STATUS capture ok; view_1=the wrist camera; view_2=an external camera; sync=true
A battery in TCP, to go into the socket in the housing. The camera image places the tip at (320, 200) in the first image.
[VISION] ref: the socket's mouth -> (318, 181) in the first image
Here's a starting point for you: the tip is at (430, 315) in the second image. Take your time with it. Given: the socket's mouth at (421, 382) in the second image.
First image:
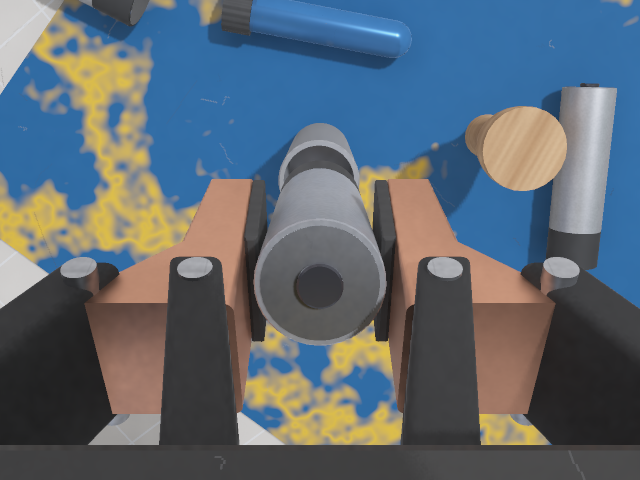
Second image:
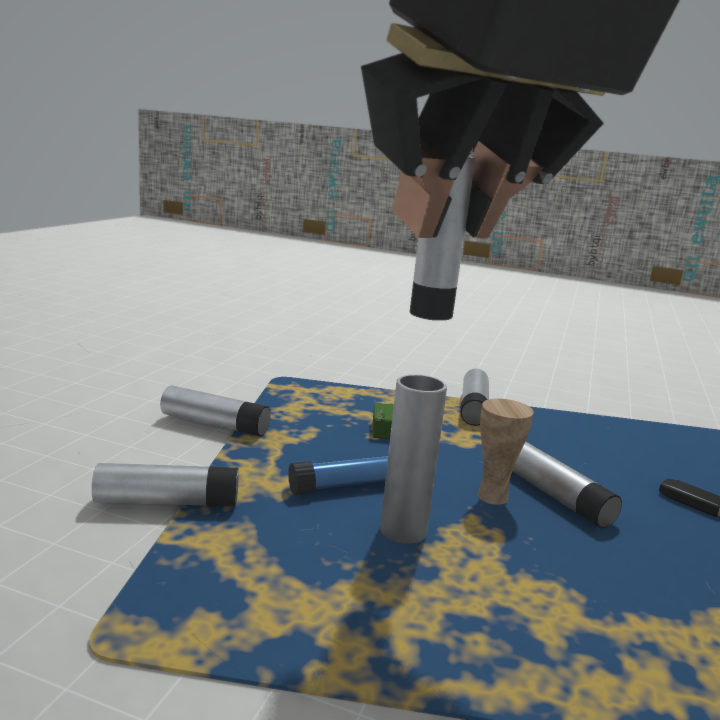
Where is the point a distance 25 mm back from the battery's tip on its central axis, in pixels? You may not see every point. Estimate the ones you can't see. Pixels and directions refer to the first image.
(320, 223)
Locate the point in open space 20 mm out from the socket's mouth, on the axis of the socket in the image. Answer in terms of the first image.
(318, 192)
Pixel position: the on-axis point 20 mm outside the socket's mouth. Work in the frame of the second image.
(427, 339)
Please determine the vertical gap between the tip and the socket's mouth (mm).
30.5
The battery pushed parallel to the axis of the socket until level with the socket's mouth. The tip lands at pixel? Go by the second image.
(422, 382)
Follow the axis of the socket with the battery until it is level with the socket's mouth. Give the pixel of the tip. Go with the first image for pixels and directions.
(320, 180)
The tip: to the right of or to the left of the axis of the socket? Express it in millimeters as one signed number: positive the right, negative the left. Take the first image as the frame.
0.4
